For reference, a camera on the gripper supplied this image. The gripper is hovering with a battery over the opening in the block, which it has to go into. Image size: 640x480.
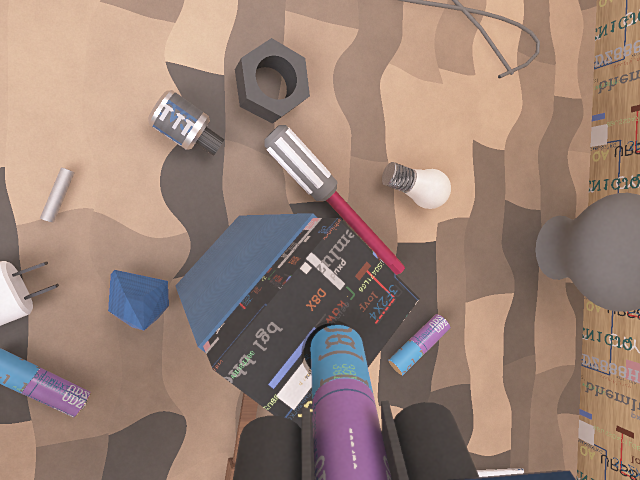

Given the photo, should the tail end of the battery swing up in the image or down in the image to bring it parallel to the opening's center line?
Up

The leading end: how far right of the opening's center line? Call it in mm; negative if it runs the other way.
-0.5

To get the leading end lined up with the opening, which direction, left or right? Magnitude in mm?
0.5 mm right

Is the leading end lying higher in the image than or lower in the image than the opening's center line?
Higher

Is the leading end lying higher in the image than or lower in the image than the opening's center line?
Higher

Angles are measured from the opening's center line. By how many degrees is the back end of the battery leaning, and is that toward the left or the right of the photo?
18°, toward the left.

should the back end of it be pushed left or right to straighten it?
right
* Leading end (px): (336,346)
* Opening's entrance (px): (330,350)
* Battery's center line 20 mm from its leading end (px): (342,398)
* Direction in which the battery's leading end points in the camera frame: [-0.03, -0.38, 0.92]
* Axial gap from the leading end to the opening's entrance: 5.9 mm
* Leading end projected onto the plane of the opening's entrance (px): (328,340)
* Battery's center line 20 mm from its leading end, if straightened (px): (371,370)
